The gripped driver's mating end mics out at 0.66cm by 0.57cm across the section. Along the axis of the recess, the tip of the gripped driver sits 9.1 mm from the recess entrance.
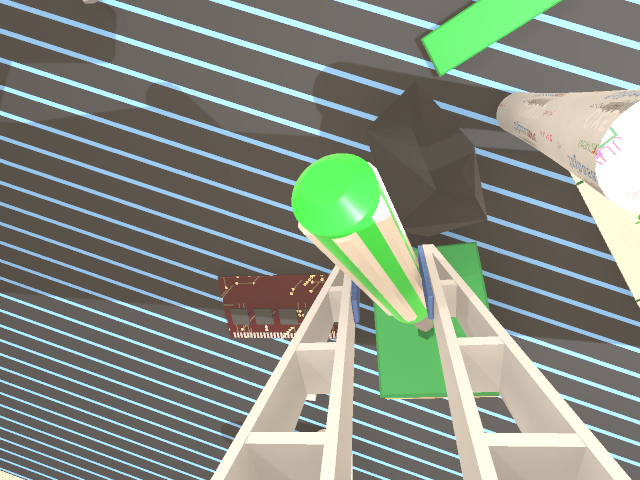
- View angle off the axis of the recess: 10°
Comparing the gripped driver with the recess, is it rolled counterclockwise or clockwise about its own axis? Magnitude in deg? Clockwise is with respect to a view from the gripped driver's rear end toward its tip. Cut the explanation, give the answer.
Clockwise, 1°
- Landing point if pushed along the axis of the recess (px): (425, 328)
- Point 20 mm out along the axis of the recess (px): (425, 321)
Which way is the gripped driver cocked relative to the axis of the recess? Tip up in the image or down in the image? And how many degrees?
0°
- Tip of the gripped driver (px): (425, 323)
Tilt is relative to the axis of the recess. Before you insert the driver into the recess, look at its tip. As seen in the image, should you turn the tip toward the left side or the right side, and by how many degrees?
The left side, 6 degrees
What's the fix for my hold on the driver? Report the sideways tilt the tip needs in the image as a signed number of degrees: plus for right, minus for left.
-6°
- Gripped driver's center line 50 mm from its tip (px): (402, 291)
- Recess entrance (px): (425, 330)
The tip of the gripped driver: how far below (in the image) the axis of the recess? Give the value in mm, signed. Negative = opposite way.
-1
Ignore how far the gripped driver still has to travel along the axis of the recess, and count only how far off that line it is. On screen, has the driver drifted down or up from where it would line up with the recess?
Up
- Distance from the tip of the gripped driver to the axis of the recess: 1 mm
